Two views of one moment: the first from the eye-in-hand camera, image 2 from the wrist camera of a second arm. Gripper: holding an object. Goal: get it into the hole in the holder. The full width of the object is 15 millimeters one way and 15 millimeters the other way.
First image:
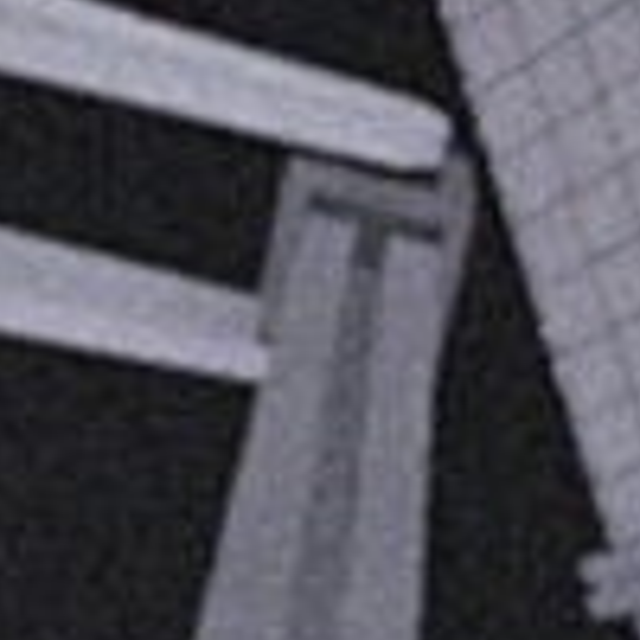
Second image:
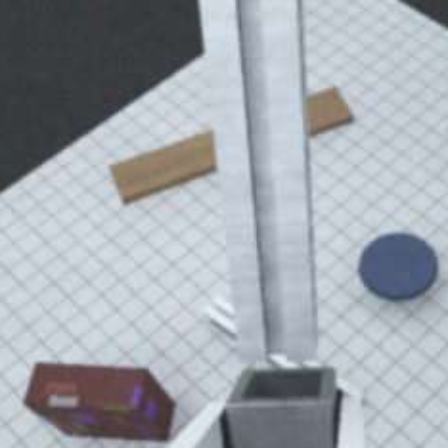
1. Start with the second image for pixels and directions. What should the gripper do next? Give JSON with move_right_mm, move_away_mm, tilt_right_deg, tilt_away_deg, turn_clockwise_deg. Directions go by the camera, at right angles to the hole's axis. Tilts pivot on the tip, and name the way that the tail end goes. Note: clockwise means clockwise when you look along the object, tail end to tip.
{"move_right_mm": 0.1, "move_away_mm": 0.2, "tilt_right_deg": 0, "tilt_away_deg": 1, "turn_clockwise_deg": 0}
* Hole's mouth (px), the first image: (362, 275)
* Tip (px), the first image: (357, 294)
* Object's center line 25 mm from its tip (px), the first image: (345, 370)
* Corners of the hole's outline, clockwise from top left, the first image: (309, 189), (445, 227), (412, 357), (280, 322)
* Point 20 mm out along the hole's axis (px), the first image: (354, 330)
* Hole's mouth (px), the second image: (284, 383)
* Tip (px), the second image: (280, 350)
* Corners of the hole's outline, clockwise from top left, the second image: (252, 372), (323, 370), (319, 396), (240, 399)
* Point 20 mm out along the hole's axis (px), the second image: (276, 290)
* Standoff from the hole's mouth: 7.7 mm
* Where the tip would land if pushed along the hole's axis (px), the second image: (283, 384)
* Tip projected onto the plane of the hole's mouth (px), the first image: (360, 274)
